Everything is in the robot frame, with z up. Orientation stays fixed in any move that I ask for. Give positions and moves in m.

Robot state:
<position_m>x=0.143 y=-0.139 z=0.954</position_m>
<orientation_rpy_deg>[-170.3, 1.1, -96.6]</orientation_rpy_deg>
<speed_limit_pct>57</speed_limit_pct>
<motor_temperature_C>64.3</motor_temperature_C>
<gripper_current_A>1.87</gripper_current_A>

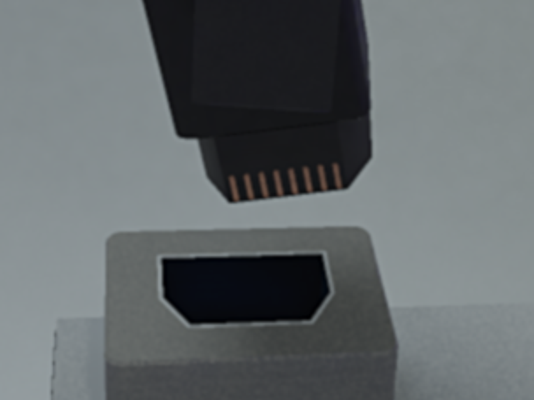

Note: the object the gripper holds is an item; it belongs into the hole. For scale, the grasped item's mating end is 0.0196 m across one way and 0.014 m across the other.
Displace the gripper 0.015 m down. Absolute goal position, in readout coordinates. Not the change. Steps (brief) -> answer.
Now at x=0.143 y=-0.139 z=0.954
Move by x=0.000 y=0.000 z=-0.015
x: 0.143 + 0.000 = 0.143
y: -0.139 + 0.000 = -0.139
z: 0.954 - 0.015 = 0.939
So: x=0.143 y=-0.139 z=0.939
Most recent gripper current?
1.87 A
